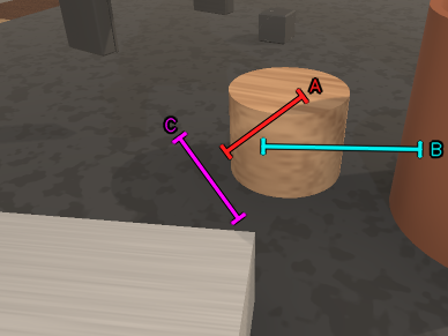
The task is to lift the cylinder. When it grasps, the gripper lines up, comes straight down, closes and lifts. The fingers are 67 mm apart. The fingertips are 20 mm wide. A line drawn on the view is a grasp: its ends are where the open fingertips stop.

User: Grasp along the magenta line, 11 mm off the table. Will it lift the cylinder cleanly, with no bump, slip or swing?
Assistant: No
